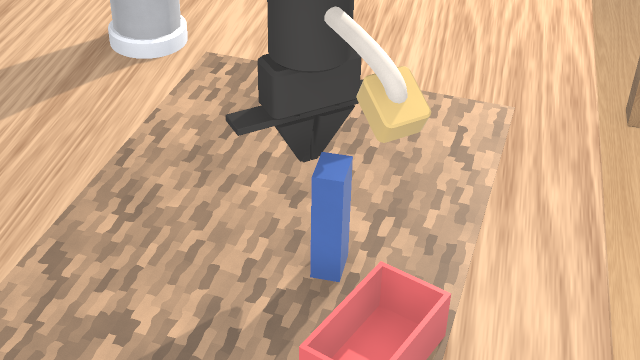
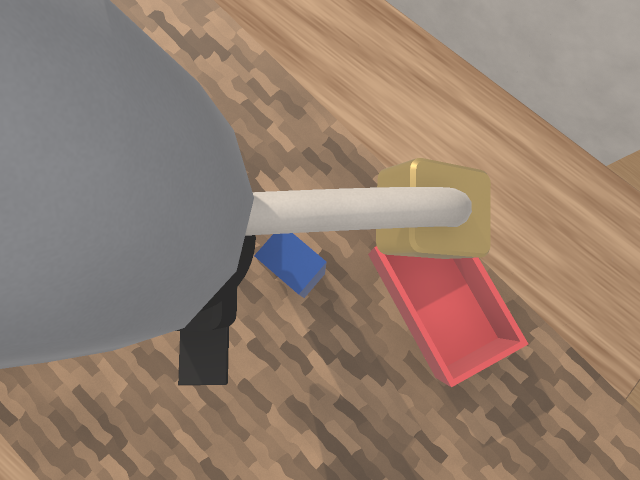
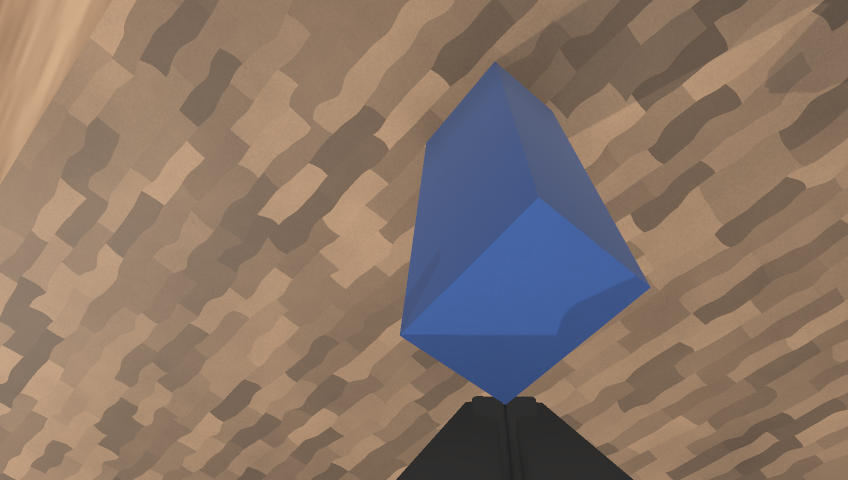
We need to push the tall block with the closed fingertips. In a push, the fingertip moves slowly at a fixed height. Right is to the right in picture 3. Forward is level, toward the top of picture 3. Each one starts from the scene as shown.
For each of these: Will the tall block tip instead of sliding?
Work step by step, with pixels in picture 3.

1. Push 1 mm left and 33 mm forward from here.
Center of mass: (498, 189)
Path: (503, 408) to (508, 288)
The push is 84 mm up, and the edge of the base is 21 mm past the center of mass.
Tipping takes table friction over about 0.2, and most tables have more.
Answer: Yes.

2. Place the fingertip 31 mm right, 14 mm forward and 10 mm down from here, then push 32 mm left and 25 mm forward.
Center of mass: (498, 189)
Path: (638, 337) to (508, 238)
The push is 74 mm up, and the edge of the base is 12 mm past the center of mass.
Tipping takes table friction over about 0.2, and most tables have more.
Answer: Yes.
